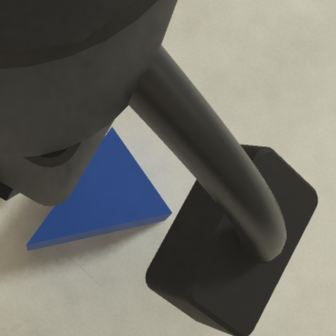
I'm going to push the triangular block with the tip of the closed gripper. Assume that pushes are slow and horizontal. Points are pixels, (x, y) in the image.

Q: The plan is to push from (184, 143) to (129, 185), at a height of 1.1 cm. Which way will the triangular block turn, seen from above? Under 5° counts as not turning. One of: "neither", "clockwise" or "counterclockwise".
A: neither
